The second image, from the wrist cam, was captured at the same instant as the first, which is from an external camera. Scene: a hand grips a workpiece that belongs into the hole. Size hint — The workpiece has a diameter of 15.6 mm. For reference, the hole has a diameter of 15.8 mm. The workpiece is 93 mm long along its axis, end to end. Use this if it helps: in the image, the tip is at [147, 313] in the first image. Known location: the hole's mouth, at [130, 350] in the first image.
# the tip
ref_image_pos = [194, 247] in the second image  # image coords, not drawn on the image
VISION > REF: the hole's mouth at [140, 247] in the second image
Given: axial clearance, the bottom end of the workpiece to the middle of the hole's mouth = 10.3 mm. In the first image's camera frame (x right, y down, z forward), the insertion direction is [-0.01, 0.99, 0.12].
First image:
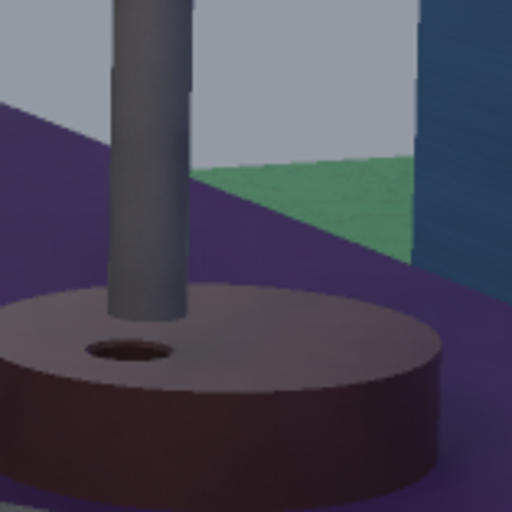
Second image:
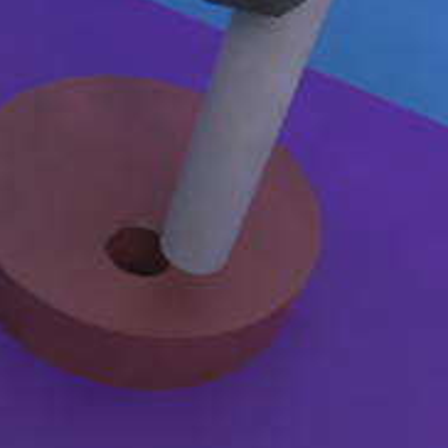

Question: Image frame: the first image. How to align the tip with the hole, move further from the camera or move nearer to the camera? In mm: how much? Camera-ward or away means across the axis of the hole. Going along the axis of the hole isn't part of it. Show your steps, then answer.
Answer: The first image: tip at [147, 313], hole at [130, 350]
The second image: tip at [194, 247], hole at [140, 247]
Let g be the gap along the axis, d the offset away from the first image's camera, and s the offset to the right in the first image
s ≈ 3.3 mm
In the first image it looks 7.2 mm out along the axis: 0.97 g + 0.23 d = 7.2
In the second image it looks 11.5 mm across the axis (right is positive): -0.79 d + 0.61 s = 11.5
Solving: g = 10.3 mm, d = -12.0 mm
Final answer: Further, 12.0 mm
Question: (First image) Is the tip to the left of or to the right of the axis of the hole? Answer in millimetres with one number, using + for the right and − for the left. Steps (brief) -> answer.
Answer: Tip at [147, 313], hole at [130, 350]
Gap along the axis ≈ 10.3 mm
Pushed straight in, it lands at [146, 365]
Its miss has a component of 16.7 px to the right
Scale that way ≈ 5.05 px/mm
Offset = 16.7 / 5.05 = 3.3 mm
Final answer: 3.3
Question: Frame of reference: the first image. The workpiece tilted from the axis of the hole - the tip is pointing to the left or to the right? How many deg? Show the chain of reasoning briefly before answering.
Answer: Tip at [147, 313]
50 mm back along its center line: [152, 58]
If it were straight, that would be at [152, 58]
The difference has a component of 0.0 px to the left
At about 5.16 px/mm, that's 0.0 / 5.16 = 0.0 mm
Its back end leans asin(0.0 / 50) = 0° that way
Final answer: 0°
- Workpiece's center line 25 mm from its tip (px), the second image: [222, 166]
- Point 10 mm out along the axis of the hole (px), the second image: [148, 219]
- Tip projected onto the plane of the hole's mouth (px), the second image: [184, 275]
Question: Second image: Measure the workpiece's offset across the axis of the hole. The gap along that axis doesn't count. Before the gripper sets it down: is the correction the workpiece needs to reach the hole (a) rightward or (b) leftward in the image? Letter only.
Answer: b
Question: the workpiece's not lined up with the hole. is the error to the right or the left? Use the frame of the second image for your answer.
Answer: to the right
